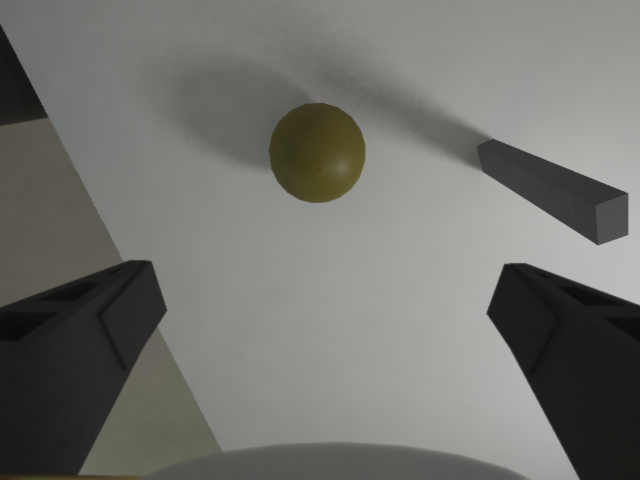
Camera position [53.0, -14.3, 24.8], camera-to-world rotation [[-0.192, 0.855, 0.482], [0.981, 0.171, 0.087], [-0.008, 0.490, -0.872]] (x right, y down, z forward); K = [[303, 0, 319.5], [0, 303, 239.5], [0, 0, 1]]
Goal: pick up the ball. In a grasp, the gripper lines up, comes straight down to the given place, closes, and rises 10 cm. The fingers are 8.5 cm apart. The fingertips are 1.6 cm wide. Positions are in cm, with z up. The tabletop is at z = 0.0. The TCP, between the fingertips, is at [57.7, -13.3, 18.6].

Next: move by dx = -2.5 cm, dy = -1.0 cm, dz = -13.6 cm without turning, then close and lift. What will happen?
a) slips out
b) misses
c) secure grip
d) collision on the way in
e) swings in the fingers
a
